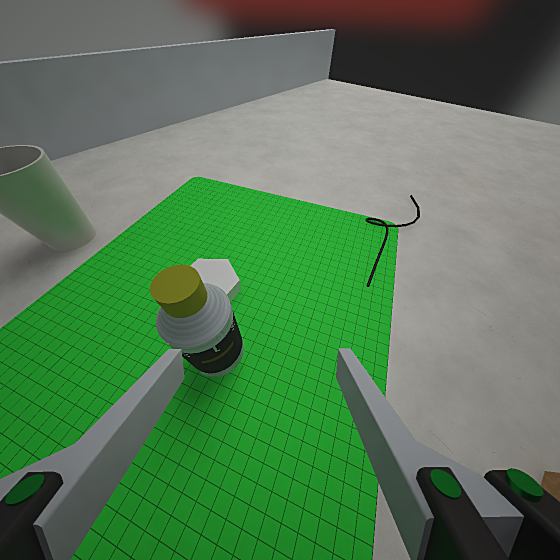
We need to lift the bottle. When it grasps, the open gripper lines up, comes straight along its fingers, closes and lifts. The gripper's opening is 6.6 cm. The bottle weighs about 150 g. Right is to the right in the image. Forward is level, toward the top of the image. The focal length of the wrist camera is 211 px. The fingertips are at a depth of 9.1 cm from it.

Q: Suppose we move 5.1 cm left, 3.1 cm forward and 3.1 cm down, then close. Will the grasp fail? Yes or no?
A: Yes
